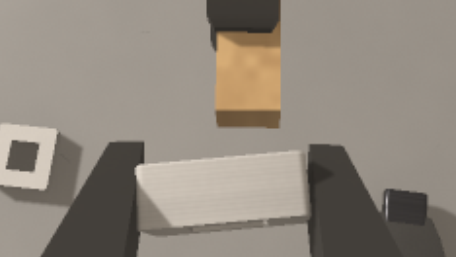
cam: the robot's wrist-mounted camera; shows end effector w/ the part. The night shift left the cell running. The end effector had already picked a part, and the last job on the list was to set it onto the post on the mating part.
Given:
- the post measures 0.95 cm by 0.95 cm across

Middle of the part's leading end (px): [224, 166]
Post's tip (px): [248, 119]
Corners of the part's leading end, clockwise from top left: [134, 164], [305, 149], [301, 167], [155, 180]
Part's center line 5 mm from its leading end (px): [227, 205]
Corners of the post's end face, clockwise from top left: [215, 109], [280, 110], [279, 128], [217, 127]
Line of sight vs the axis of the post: 74 degrees
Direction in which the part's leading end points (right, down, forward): [-0.08, -0.92, 0.38]
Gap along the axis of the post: 0.009 m
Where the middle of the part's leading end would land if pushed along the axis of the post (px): [226, 98]
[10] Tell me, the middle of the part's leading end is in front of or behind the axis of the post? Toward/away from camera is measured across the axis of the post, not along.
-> In front
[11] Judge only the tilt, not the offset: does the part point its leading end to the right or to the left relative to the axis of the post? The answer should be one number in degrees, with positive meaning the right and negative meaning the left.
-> -5
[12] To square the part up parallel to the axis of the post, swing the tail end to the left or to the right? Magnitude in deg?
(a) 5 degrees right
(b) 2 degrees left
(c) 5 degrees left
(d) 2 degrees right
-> c
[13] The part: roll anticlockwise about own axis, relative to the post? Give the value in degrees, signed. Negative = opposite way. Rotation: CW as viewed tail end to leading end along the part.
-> 2
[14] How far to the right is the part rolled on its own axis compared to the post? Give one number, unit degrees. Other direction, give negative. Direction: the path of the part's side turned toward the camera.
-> -2
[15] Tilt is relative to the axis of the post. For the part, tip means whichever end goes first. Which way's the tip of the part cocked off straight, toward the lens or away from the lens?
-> Toward
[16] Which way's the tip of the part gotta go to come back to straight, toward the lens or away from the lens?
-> Away
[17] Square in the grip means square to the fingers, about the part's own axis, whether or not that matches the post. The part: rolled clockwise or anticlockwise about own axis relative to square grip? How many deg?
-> Anticlockwise, 3 degrees
